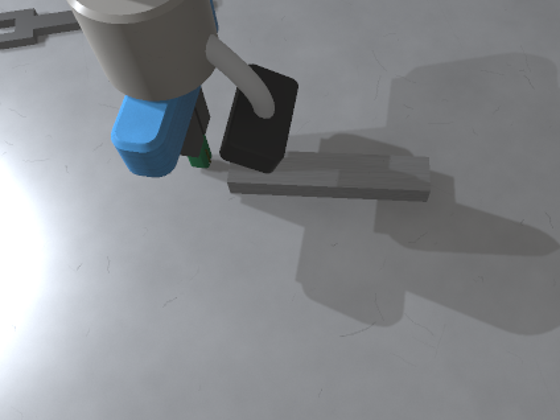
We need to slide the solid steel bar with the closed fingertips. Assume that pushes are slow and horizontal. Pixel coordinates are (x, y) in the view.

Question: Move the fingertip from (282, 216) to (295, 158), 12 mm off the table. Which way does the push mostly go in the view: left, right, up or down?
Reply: up

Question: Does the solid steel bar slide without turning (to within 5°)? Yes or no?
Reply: No
